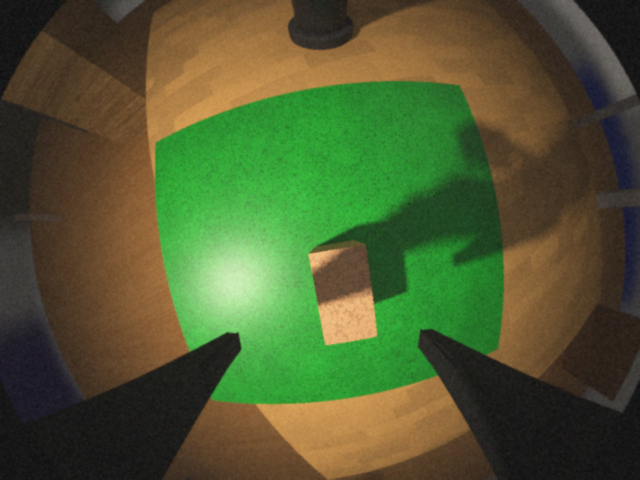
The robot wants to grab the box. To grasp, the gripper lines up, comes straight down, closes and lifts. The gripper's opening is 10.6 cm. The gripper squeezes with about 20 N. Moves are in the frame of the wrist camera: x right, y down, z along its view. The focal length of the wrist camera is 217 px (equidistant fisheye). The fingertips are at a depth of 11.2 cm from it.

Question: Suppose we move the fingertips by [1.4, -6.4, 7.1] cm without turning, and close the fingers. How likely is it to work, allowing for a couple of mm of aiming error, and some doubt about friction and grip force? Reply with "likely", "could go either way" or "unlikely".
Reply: unlikely
